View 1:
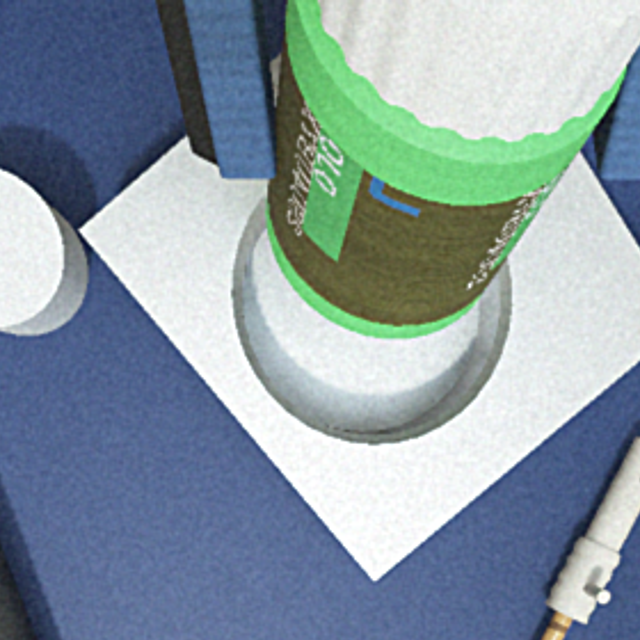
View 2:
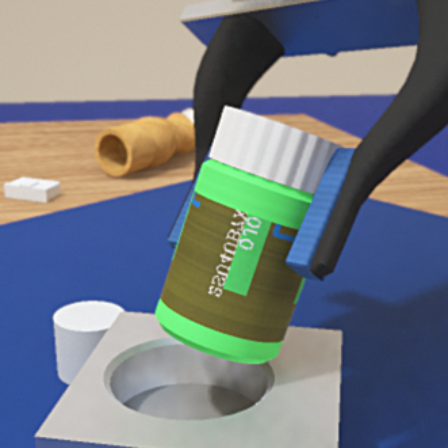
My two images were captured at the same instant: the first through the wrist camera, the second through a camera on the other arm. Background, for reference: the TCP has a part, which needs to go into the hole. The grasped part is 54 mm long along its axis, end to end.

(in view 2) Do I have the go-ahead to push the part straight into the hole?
No. Swing the part's tail end 17 deg to the left and 11 deg nearer to the camera, pivoting on its leading end. Move the part 6 mm to the left and 5 mm nearer to the camera. Then guide it straight in.
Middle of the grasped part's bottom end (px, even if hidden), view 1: x=382, y=233
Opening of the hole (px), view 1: x=375, y=300
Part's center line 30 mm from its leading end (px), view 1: x=439, y=77
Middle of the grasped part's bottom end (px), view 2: x=214, y=340
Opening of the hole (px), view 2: x=189, y=374
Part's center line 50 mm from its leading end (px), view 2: x=280, y=146
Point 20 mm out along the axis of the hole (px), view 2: x=189, y=300
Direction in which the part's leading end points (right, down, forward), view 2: [-0.32, 0.92, 0.23]
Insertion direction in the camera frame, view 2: [-0.03, 0.90, 0.43]
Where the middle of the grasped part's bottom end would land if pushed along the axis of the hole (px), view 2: x=214, y=364
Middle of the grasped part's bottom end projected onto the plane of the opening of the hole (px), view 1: x=375, y=241
